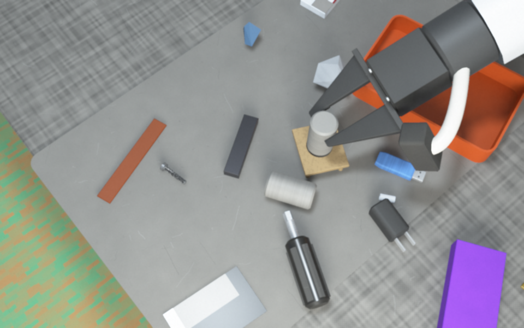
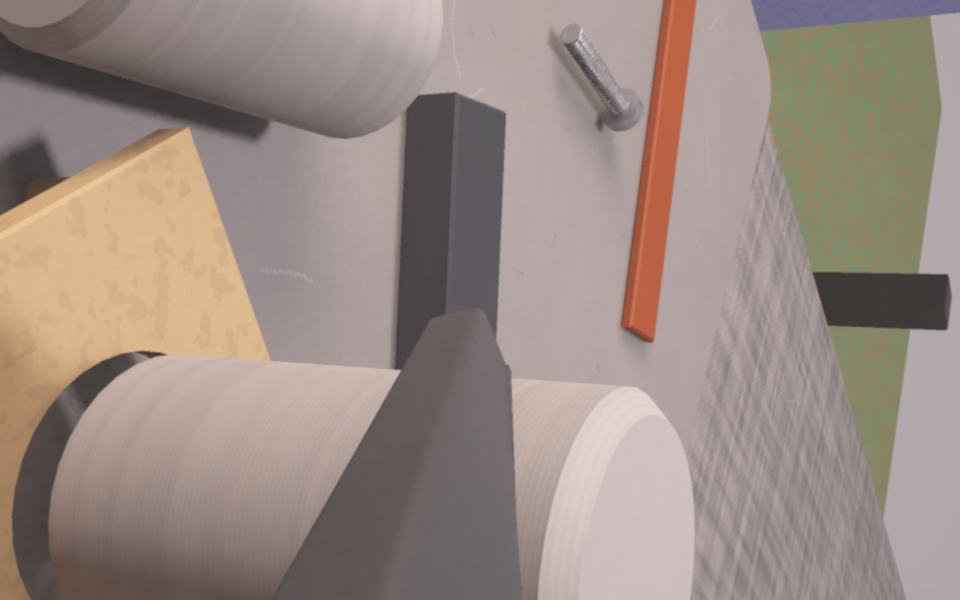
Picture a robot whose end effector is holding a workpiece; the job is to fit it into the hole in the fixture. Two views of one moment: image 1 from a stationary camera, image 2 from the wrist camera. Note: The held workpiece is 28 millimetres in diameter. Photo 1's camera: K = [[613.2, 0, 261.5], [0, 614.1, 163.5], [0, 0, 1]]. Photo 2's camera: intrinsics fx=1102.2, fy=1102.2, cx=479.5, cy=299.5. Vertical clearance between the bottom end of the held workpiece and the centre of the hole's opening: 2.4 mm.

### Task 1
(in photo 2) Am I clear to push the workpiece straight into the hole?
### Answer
Yes. It's lined up and straight, so push it straight in.
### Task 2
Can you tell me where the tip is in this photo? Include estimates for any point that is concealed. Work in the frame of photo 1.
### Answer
(319, 144)
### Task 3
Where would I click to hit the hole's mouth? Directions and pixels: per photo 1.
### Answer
(319, 145)
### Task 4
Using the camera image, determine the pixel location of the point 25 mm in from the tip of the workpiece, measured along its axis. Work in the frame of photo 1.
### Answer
(321, 133)
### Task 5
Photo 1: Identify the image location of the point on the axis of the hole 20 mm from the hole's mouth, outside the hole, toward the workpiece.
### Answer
(321, 137)
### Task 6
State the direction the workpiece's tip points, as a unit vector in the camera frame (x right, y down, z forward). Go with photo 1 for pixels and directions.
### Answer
[-0.01, 0.40, 0.91]
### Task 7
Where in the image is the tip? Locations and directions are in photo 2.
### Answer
(154, 497)
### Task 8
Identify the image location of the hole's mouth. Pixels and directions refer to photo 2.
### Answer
(136, 494)
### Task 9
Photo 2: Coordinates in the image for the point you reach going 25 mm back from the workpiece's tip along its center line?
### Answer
(365, 531)
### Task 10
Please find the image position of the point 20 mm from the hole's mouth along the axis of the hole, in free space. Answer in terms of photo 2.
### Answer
(296, 521)
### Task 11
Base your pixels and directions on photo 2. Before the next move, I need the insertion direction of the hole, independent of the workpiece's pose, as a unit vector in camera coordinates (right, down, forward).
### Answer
[-0.87, -0.03, 0.50]
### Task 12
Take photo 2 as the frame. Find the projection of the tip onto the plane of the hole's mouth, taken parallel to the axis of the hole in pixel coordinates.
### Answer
(136, 494)
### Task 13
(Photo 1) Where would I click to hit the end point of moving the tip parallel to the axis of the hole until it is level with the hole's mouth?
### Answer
(319, 145)
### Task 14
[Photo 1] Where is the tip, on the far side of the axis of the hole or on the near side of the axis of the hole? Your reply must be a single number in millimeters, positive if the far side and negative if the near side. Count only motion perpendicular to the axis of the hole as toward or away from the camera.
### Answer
0.0
